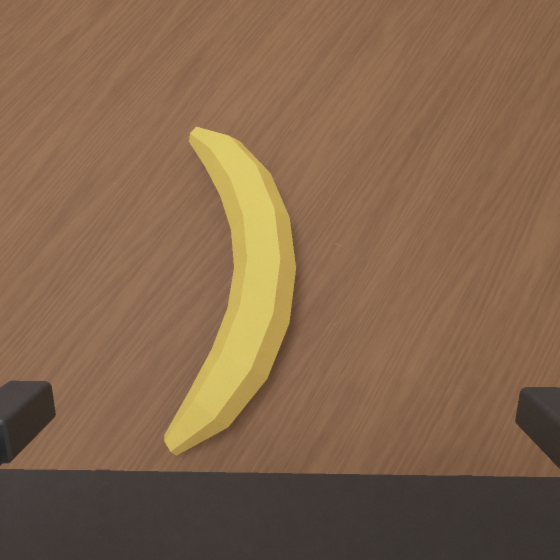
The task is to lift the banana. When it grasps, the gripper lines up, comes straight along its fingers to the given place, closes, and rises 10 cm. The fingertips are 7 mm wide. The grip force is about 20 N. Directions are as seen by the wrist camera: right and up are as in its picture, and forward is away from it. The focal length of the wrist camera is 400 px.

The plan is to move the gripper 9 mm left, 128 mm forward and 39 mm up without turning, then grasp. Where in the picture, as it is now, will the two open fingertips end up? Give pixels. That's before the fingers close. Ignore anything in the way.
(170, 257) and (360, 259)

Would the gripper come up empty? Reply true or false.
false

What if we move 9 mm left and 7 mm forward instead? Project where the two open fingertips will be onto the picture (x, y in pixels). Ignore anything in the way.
(34, 391) and (464, 396)

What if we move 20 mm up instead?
(54, 309) and (516, 314)

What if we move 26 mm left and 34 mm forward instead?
(32, 367) and (368, 371)

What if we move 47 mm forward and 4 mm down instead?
(132, 369) and (434, 373)
